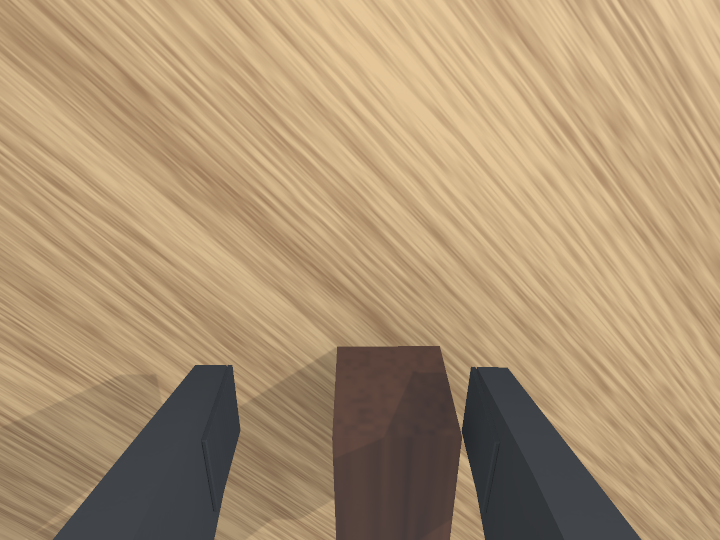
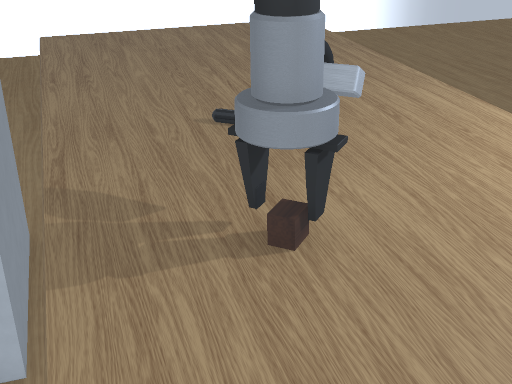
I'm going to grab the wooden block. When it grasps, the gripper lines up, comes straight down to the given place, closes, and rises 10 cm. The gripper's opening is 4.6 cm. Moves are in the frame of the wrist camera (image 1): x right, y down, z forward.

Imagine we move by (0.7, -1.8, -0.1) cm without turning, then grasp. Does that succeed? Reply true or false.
false

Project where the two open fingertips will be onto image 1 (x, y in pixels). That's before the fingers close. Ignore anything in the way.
(272, 307) and (503, 309)

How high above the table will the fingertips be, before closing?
1.0 cm

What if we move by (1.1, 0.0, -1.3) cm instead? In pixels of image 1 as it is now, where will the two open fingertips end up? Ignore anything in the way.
(280, 416) and (541, 418)

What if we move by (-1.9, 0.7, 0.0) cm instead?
(140, 431) and (370, 432)

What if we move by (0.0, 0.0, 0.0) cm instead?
(236, 398) and (465, 400)

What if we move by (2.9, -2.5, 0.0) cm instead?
(381, 274) and (609, 276)

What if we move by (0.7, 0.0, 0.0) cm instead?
(273, 398) and (502, 400)

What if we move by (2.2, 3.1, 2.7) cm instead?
(350, 496) and (532, 497)

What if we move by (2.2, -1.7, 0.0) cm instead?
(347, 315) and (575, 317)
